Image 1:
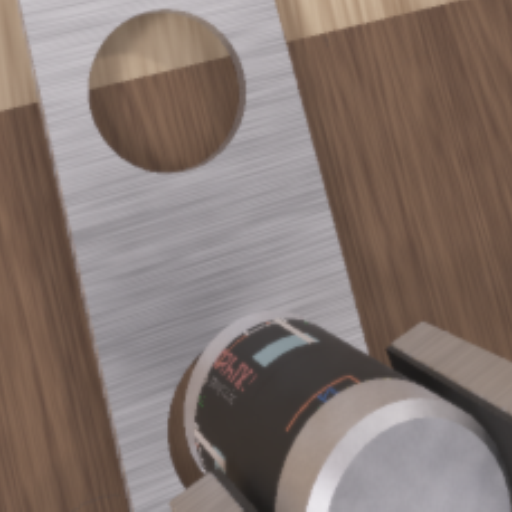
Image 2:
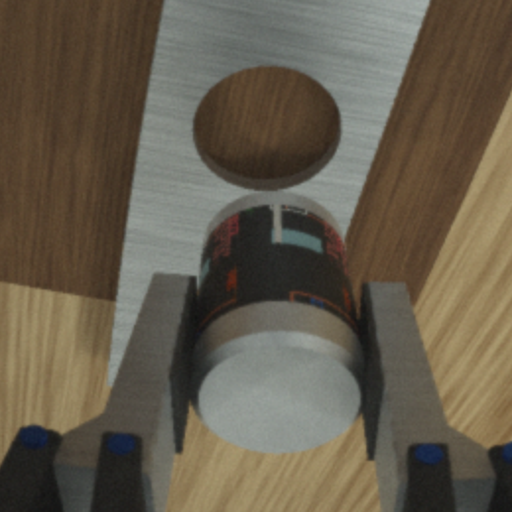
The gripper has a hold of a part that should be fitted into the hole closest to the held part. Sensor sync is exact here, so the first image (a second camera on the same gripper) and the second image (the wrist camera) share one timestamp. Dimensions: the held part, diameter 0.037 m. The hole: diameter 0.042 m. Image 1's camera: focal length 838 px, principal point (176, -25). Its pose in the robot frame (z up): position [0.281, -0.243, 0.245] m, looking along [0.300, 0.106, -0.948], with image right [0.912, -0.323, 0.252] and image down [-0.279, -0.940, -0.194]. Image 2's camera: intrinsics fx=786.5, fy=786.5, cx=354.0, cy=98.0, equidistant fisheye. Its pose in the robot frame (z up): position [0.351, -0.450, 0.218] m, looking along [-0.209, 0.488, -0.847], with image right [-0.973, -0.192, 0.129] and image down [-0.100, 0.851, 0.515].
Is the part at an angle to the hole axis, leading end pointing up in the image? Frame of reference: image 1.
Yes
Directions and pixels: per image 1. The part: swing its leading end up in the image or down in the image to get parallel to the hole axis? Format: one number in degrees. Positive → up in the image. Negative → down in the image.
-4.5
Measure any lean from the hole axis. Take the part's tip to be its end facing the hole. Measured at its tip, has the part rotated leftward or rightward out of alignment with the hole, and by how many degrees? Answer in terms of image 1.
Leftward, 4.2°
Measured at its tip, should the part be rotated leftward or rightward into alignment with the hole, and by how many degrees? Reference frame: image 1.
Rightward, 4.2°
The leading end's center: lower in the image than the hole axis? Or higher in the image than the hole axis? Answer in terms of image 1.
Higher
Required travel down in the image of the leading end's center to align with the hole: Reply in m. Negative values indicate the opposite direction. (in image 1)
0.0140
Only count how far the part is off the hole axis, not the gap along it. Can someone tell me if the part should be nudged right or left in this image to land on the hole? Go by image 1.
It should be nudged right.
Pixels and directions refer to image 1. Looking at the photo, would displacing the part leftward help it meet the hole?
No
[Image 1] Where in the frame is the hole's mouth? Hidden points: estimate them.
(250, 423)
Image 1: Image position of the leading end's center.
(263, 399)
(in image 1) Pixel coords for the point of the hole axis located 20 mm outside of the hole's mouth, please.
(281, 452)
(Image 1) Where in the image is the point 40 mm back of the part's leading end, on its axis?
(365, 487)
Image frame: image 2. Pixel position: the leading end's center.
(273, 247)
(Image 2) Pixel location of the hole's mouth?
(267, 131)
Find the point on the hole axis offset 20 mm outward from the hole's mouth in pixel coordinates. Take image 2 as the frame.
(270, 174)
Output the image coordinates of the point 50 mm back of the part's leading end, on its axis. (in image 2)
(278, 385)
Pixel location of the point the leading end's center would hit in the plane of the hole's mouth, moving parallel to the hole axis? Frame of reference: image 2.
(268, 177)
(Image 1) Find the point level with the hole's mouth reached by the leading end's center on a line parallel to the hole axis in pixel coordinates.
(220, 364)
